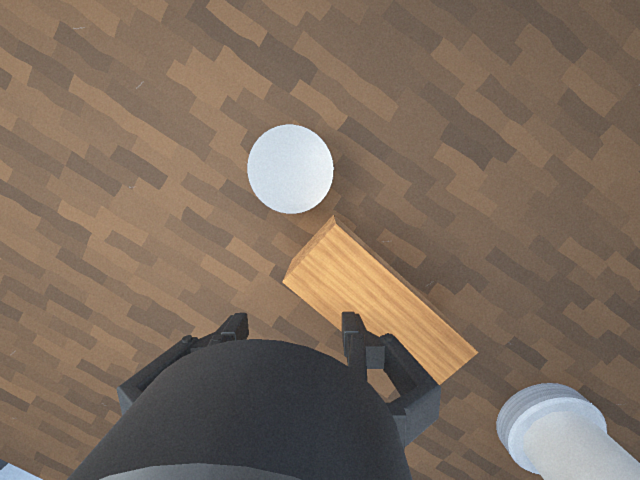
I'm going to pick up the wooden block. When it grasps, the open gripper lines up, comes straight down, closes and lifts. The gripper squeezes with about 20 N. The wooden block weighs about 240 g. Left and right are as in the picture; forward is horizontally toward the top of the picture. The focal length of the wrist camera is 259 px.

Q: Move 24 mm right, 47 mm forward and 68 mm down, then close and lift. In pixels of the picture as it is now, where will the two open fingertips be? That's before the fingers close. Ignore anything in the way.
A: (298, 227) and (367, 226)

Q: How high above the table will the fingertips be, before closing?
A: 12 mm

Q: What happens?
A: It slips out as the fingers close.

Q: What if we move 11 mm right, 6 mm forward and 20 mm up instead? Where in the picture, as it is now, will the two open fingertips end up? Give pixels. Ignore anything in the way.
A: (258, 333) and (366, 332)

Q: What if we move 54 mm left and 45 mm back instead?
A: (168, 386) and (255, 386)
